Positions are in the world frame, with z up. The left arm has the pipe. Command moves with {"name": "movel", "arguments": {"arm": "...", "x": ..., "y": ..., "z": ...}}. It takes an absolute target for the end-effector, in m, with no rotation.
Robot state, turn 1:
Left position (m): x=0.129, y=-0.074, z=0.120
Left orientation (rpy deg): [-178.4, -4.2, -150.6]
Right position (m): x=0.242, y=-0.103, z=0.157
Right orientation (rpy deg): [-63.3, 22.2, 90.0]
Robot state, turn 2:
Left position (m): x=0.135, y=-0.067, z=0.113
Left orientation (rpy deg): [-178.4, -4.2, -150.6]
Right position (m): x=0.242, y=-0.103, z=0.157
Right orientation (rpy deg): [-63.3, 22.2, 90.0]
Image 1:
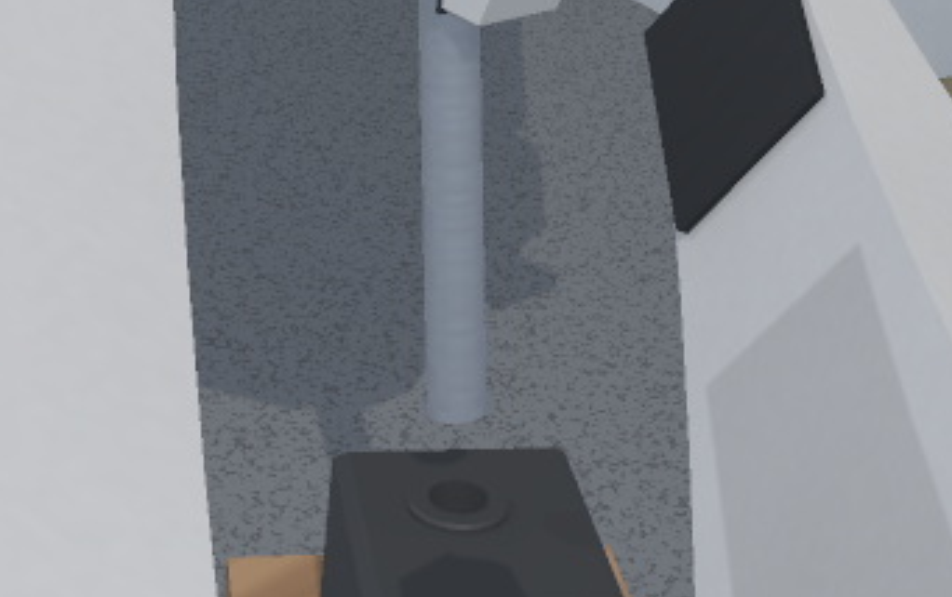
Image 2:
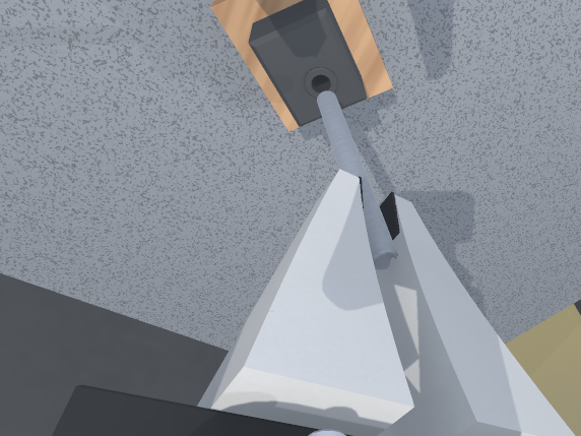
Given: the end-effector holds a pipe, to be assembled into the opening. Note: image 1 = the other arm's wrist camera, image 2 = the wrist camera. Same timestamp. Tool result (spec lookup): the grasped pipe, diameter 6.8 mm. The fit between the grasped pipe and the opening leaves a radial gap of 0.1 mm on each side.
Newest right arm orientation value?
[-63.3, 22.2, 90.0]

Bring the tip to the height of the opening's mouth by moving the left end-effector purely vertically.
{"name": "movel", "arguments": {"arm": "left", "x": 0.135, "y": -0.067, "z": 0.103}}

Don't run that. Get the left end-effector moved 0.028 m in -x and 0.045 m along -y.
{"name": "movel", "arguments": {"arm": "left", "x": 0.107, "y": -0.112, "z": 0.113}}
